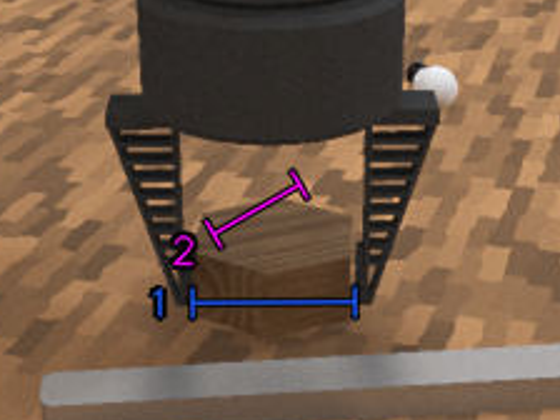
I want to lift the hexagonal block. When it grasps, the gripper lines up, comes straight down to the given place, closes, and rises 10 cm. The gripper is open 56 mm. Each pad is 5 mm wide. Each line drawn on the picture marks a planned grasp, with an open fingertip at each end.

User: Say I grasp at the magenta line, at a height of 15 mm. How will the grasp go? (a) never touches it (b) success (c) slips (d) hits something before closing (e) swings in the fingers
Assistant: d
